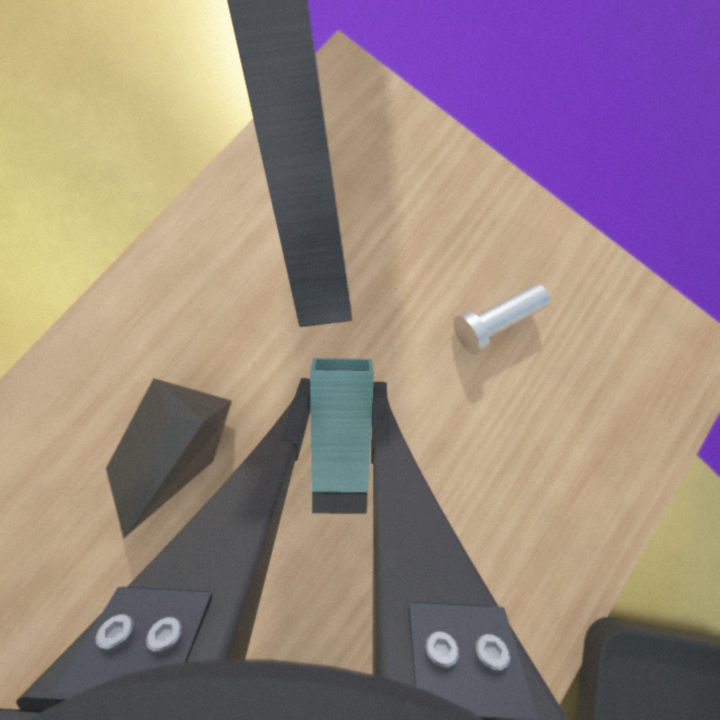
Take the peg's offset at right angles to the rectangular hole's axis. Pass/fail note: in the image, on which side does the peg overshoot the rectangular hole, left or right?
Left
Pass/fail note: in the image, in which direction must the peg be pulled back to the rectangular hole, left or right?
Right
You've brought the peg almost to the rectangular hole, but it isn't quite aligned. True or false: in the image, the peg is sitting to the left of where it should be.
True
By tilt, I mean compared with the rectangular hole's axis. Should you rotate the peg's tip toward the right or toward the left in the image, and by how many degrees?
Toward the left, 9°
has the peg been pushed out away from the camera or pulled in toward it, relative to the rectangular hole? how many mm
pushed out away from the camera, 8.4 mm
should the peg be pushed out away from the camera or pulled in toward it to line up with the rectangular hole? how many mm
pulled in toward the camera, 8.4 mm
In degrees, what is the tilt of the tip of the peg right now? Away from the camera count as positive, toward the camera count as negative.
+9°
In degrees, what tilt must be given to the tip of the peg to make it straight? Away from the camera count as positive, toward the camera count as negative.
-9°
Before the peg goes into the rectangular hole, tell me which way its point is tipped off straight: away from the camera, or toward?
Away
